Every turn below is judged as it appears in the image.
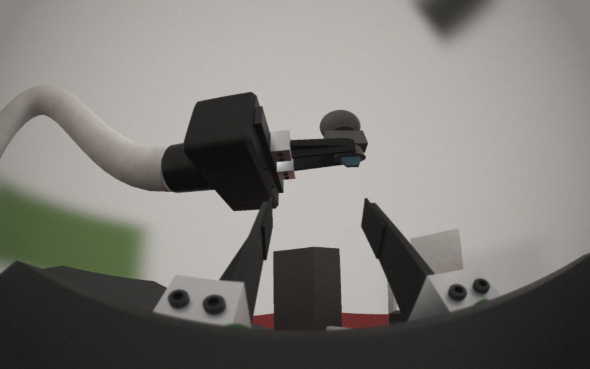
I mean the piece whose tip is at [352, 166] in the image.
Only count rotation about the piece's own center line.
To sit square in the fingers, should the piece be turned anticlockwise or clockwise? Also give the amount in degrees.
8° anticlockwise
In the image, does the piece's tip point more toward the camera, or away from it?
Toward
